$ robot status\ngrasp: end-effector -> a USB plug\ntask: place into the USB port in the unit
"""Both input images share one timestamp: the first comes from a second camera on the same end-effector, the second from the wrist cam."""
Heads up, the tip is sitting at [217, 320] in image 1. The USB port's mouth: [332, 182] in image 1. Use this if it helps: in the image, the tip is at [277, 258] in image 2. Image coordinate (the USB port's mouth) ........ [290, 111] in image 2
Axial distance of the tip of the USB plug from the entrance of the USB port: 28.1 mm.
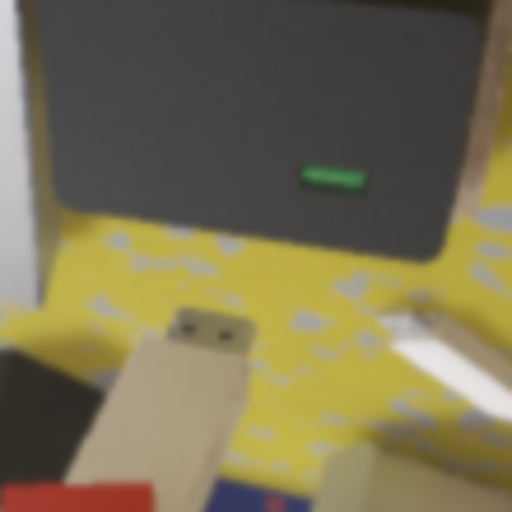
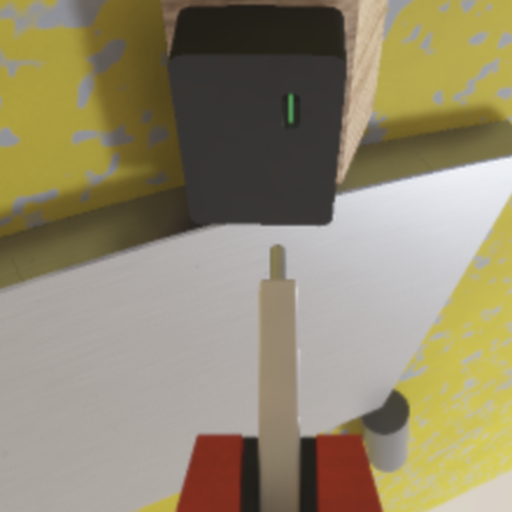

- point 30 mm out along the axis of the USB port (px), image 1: [269, 355]
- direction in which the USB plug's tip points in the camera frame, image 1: [0.36, -0.72, 0.60]
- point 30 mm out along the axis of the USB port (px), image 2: [288, 247]
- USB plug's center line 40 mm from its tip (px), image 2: [279, 504]
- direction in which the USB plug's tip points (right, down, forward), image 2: [-0.01, -0.94, 0.35]
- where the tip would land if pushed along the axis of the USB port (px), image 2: [281, 133]
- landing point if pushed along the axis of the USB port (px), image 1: [282, 162]
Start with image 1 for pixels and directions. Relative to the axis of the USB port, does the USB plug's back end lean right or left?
left
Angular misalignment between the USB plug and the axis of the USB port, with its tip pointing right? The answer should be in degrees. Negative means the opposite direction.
2
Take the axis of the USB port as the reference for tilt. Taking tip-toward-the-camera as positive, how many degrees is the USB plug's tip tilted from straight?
2 degrees
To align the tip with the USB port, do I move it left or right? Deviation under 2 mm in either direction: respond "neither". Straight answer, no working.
right
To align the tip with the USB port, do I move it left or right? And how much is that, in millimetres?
right, 5.9 mm
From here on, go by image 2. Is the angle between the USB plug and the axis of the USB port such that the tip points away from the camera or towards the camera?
towards
